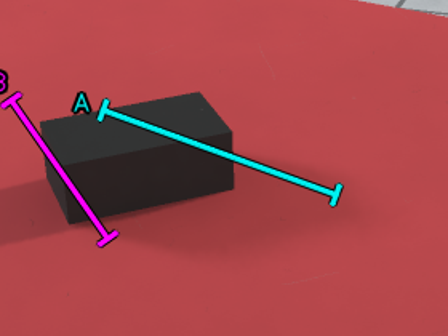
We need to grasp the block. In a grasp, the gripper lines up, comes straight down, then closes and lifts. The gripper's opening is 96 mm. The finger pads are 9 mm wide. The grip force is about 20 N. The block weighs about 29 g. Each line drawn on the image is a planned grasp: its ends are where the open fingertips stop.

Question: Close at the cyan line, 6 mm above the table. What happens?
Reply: A finger catches its edge, and pushes it aside.
